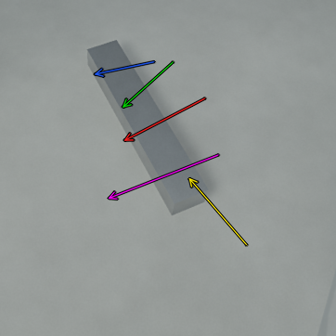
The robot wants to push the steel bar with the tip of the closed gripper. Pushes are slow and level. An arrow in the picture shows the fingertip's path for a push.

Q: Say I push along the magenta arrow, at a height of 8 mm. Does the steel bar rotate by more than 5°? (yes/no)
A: yes
